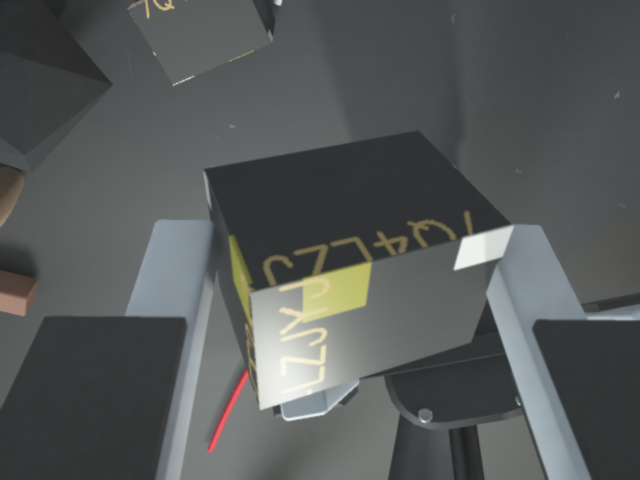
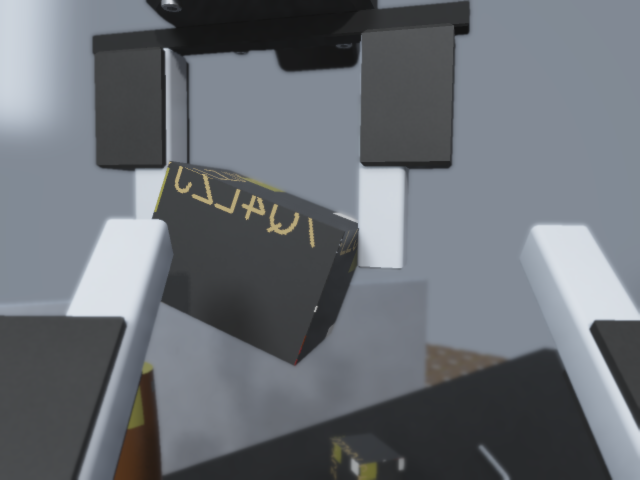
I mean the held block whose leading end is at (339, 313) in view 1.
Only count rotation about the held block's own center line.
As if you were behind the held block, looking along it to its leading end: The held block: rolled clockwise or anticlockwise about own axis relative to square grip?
Anticlockwise
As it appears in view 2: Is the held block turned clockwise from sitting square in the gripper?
Yes
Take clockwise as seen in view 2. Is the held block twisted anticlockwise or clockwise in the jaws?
Clockwise
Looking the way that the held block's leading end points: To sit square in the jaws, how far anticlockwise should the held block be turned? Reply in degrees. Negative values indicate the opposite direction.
-20
